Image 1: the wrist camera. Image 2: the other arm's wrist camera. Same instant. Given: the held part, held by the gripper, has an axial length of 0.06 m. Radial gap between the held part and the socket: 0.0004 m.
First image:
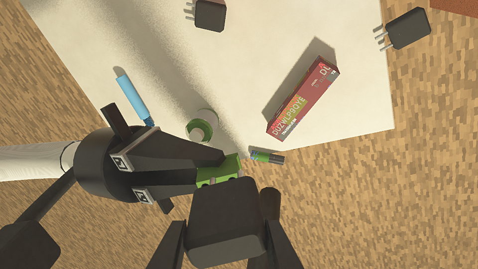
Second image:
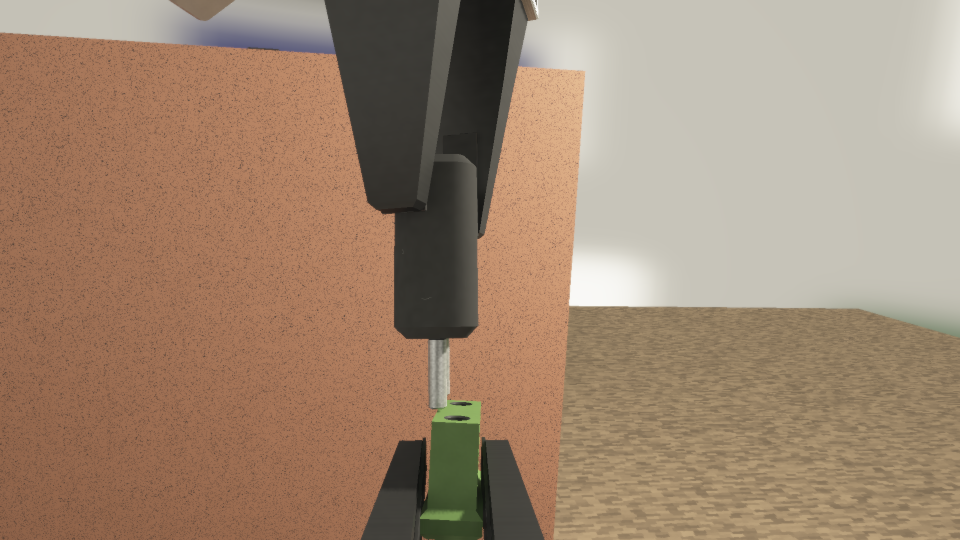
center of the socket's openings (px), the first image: [218, 183]
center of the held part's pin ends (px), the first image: [226, 175]
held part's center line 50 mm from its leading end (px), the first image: [225, 235]
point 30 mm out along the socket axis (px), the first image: [218, 217]
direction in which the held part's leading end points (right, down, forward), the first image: [-0.04, -0.43, 0.90]
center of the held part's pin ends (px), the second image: [439, 401]
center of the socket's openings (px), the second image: [459, 410]
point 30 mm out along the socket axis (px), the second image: [464, 286]
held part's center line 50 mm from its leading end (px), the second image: [439, 208]
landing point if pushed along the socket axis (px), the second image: [439, 404]
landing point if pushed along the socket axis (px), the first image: [226, 175]

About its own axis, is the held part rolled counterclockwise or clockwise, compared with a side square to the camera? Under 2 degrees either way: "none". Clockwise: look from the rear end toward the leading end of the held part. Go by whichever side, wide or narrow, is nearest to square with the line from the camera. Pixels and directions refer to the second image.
clockwise

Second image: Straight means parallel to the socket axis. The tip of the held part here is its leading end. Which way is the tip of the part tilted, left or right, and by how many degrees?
Right, 3 degrees

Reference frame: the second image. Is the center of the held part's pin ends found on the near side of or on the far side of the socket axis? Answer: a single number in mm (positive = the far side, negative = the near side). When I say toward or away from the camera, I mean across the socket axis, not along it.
7.3

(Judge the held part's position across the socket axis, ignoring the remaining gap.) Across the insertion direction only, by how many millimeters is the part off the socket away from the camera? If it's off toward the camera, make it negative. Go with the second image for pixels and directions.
+7.3 mm

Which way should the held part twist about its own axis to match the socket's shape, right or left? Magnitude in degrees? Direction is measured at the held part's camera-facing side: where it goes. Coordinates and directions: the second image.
left, 2 degrees

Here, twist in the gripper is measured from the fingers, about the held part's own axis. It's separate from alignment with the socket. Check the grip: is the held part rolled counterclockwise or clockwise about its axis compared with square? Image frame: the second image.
counterclockwise

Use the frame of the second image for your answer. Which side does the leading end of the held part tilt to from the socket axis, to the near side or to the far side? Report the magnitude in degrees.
0 degrees

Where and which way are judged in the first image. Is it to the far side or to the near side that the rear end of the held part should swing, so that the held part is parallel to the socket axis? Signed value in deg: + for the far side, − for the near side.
3

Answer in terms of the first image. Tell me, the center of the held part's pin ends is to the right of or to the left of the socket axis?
right

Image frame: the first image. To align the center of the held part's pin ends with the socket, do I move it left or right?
left
